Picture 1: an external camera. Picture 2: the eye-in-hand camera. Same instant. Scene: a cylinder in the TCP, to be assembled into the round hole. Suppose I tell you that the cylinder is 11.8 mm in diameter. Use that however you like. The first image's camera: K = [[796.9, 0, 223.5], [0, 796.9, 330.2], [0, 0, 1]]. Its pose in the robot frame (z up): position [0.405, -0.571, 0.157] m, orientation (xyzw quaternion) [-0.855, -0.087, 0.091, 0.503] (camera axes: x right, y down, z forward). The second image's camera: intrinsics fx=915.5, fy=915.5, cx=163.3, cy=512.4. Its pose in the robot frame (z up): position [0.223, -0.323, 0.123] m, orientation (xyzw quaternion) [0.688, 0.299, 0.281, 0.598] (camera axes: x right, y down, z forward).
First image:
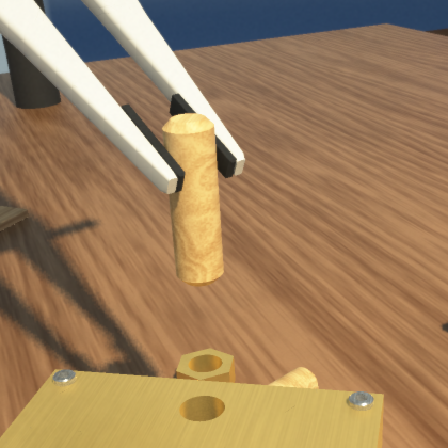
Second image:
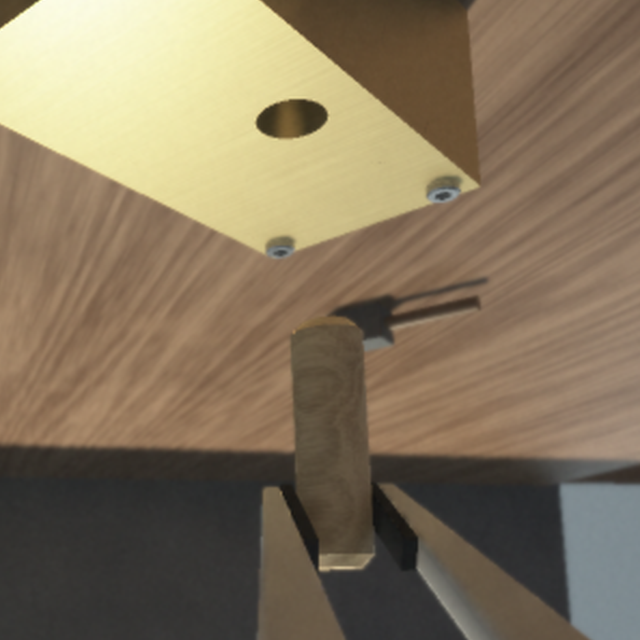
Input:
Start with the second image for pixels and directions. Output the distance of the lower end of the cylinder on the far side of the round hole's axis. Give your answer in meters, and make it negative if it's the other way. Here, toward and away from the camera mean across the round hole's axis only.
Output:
-0.0004
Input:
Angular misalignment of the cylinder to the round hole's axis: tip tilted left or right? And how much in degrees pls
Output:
0°
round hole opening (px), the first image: [202, 408]
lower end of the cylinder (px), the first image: [200, 279]
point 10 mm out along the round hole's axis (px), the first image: [199, 376]
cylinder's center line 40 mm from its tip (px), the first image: [187, 118]
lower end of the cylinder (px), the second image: [325, 323]
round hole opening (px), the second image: [291, 119]
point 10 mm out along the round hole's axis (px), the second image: [294, 175]
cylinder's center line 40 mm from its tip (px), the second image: [337, 567]
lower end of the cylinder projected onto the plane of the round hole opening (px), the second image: [314, 115]
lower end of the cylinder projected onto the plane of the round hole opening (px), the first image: [211, 401]
